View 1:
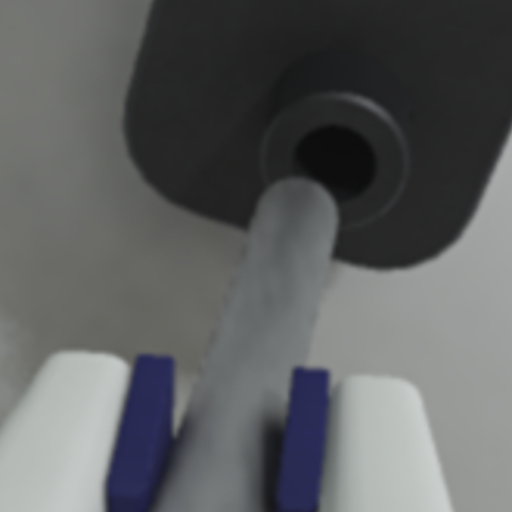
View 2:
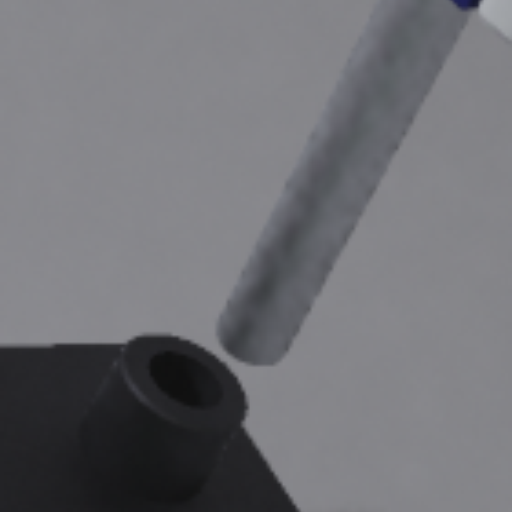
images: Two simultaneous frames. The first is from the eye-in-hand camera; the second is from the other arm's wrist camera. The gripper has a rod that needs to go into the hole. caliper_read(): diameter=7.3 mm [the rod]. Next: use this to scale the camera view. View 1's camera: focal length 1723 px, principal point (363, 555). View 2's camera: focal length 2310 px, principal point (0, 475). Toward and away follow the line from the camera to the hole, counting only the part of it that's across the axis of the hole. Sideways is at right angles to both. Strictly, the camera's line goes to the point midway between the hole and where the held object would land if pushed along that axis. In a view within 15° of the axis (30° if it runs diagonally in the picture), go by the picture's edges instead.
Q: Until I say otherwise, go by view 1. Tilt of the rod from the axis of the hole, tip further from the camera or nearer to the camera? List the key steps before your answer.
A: If it were straight, the rod would be seen about 29° from end-on
It's seen about 18° from end-on
Its back end leans 29 - 18 = 11° nearer to the camera, so its tip points further from the camera
Answer: Further
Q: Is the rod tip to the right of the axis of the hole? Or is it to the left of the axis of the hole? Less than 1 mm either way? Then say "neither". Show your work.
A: Tip at (296, 218), hole at (334, 164)
Gap along the axis ≈ 7.9 mm
Pushed straight in, it lands at (302, 176)
Its miss has a component of 30.4 px to the left
Scale that way ≈ 10.88 px/mm
Offset = 30.4 / 10.88 = 2.8 mm
Answer: Left
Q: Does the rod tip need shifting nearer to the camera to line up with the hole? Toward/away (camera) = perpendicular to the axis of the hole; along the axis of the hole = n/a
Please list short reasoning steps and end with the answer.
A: View 1: tip at (296, 218), hole at (334, 164)
View 2: tip at (251, 337), hole at (185, 379)
Let g be the gap along the axis, d the offset away from view 1's camera, and s the offset to the right in view 1
s ≈ -2.8 mm
In view 1 it looks 5.0 mm out along the axis: 0.45 g + 0.89 d + 0.02 s = 5.0
In view 2 it looks 6.6 mm out along the axis: 0.83 g + 0.49 d + 0.27 s = 6.6
Solving: g = 7.9 mm, d = 1.7 mm
Answer: Yes
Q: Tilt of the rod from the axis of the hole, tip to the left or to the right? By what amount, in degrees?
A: 2° right
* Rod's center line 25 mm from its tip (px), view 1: (268, 319)
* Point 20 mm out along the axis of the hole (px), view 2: (279, 223)
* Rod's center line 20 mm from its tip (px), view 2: (329, 188)
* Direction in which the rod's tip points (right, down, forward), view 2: [-0.26, 0.61, 0.75]
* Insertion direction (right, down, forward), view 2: [-0.38, 0.69, 0.62]
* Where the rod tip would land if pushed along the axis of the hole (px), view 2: (215, 396)
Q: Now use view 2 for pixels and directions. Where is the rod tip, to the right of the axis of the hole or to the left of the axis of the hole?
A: Right
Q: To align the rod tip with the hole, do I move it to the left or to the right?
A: Left
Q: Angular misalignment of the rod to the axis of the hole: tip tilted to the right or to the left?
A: Right
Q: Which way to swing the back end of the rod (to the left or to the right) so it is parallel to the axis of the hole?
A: Right
